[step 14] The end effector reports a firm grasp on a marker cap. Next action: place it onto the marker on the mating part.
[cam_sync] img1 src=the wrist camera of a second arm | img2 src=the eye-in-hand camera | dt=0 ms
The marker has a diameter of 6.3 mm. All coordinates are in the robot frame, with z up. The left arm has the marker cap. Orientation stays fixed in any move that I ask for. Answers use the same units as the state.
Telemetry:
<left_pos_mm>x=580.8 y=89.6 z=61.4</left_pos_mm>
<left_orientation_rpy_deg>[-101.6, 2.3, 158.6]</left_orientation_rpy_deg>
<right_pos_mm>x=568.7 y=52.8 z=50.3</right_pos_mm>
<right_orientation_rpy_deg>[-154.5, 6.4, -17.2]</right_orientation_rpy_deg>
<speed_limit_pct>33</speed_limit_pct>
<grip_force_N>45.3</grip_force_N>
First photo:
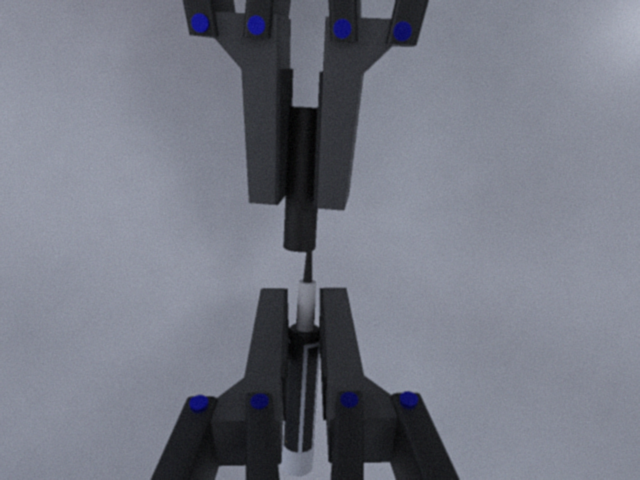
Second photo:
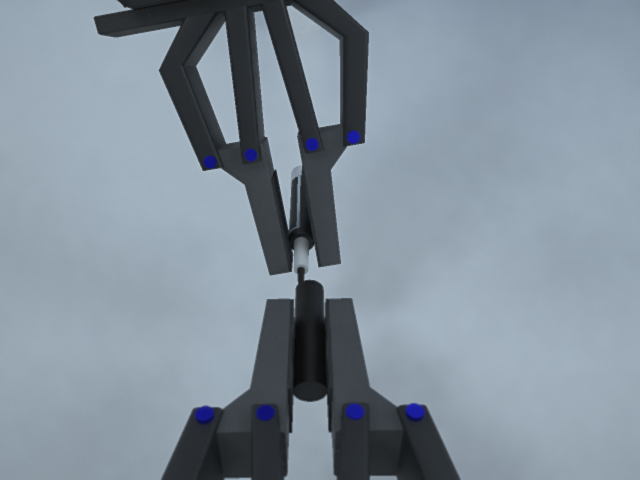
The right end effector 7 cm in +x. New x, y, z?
x=638.7 y=52.8 z=50.3
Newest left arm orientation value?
[-101.6, 2.3, 158.6]
